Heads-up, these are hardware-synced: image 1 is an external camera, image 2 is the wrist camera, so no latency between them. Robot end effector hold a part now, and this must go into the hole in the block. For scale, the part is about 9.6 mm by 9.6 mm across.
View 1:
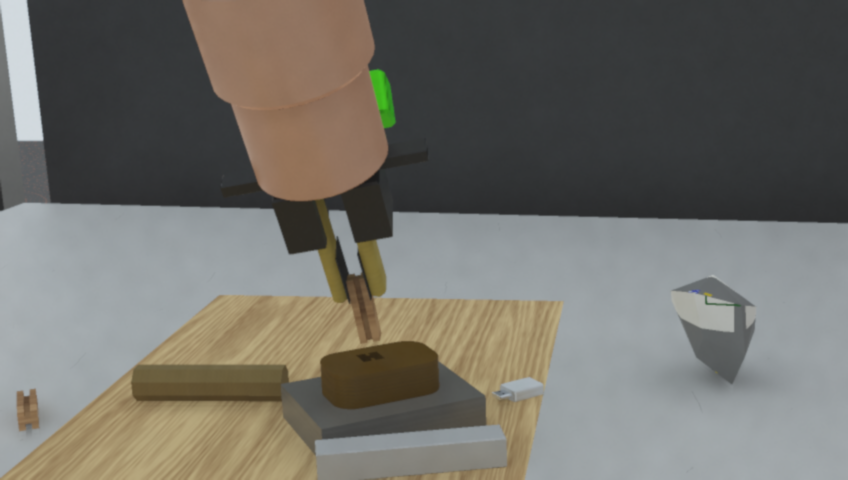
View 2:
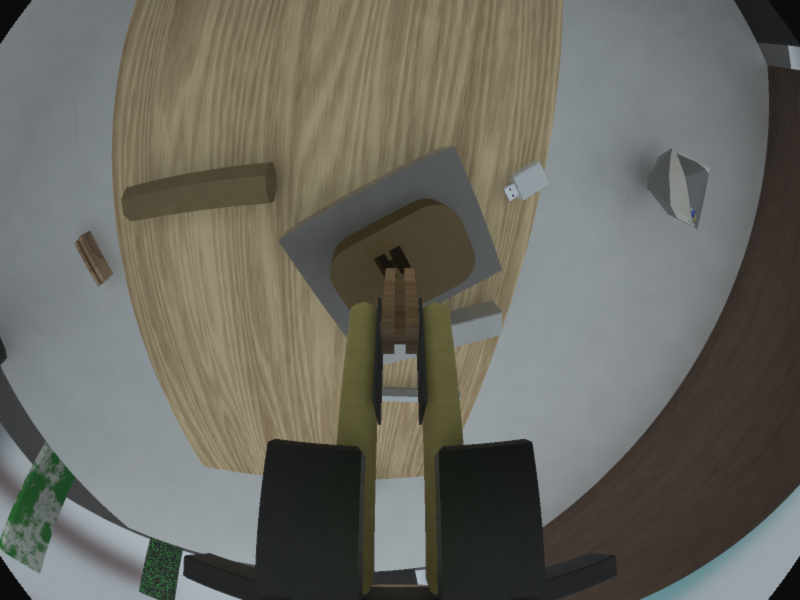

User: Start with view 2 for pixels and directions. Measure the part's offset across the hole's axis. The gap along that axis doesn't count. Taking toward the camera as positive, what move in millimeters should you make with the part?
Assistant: 2.5 mm

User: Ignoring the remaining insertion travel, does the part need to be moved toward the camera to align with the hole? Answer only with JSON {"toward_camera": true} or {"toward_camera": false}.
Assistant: {"toward_camera": true}

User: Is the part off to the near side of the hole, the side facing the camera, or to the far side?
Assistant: far

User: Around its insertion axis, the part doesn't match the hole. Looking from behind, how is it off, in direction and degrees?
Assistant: Clockwise by 26°

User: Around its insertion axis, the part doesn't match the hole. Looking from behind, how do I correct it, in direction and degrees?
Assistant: Counter-clockwise by 26°

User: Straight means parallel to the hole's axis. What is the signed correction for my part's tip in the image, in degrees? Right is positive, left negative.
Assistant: -9°
